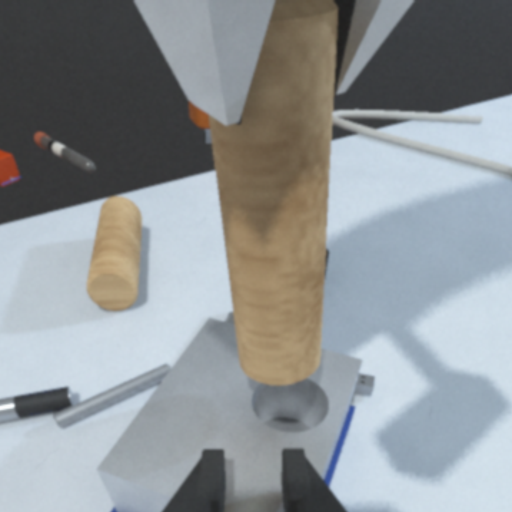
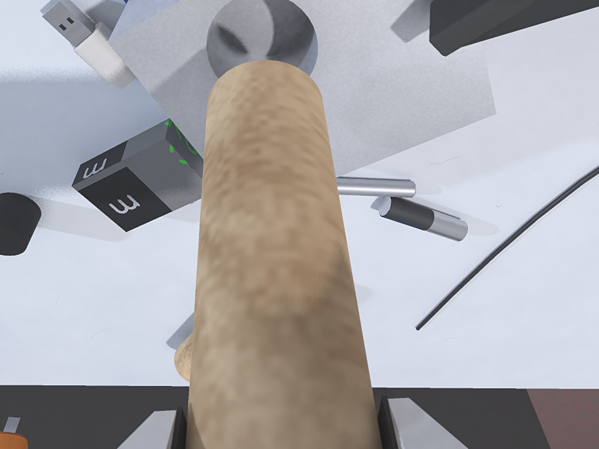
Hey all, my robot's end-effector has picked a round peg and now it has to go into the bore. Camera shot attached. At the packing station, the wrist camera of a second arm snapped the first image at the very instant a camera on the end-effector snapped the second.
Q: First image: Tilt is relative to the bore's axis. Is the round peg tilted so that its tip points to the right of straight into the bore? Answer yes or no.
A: yes
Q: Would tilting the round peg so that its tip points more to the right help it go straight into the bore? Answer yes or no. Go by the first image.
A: no
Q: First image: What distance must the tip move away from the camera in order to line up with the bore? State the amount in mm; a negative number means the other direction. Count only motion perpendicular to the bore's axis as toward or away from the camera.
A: -4
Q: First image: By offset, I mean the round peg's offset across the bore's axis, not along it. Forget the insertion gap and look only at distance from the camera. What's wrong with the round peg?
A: Too far from the camera.
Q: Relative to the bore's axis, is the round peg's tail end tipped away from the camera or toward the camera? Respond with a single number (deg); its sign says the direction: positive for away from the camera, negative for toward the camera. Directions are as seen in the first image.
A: +3
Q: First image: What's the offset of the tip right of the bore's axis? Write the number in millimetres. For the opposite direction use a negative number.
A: -5
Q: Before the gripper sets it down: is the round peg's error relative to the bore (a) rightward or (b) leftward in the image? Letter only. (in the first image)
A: b
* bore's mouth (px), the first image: [290, 401]
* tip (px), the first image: [279, 362]
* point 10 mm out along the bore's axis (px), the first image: [292, 382]
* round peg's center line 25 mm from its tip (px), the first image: [277, 296]
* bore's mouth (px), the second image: [262, 50]
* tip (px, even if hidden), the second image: [265, 105]
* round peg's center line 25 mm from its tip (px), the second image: [269, 182]
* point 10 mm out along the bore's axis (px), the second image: [262, 70]
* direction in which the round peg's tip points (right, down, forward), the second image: [-0.08, -0.79, 0.60]
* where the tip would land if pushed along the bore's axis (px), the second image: [265, 74]
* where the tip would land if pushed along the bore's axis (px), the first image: [277, 392]
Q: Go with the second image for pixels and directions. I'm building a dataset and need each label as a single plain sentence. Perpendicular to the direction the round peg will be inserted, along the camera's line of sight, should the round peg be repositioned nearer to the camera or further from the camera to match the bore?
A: It should be repositioned nearer to the camera.
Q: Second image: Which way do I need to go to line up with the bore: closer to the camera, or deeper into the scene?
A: Closer to the camera.
